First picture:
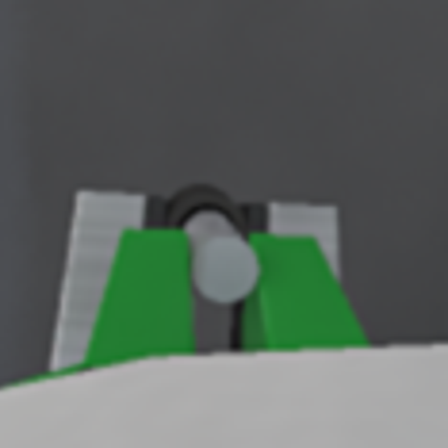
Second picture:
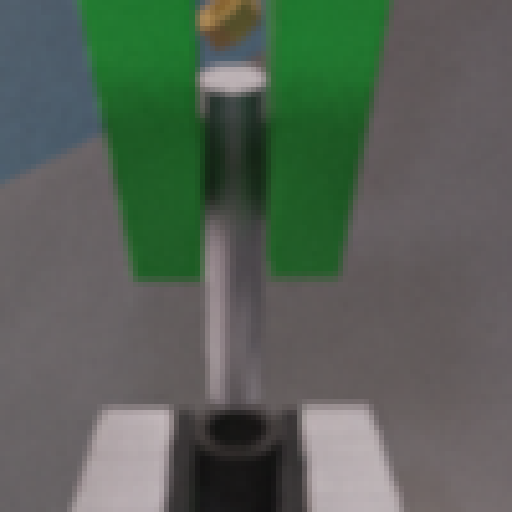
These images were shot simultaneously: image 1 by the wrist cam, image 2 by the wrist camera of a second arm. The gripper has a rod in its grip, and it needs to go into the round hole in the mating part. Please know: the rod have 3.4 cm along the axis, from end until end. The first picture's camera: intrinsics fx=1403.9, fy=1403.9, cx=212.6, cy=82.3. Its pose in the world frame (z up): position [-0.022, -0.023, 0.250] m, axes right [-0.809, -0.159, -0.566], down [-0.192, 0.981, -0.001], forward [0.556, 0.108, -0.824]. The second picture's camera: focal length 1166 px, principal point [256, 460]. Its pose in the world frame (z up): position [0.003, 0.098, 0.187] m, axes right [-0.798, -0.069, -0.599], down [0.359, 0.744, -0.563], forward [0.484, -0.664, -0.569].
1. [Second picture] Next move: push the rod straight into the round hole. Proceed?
Yes. It's lined up and straight, so guide it straight in.
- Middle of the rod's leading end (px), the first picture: [208, 237]
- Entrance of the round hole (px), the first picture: [206, 233]
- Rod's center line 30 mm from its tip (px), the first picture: [222, 264]
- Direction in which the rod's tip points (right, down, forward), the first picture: [-0.05, 0.03, 1.00]
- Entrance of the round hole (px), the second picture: [237, 428]
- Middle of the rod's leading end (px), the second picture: [236, 392]
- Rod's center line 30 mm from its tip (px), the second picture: [233, 121]
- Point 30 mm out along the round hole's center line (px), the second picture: [233, 172]
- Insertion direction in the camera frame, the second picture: [0.00, 0.77, 0.64]
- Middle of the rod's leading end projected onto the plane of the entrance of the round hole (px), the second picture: [237, 428]
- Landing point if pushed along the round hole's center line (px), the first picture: [206, 233]
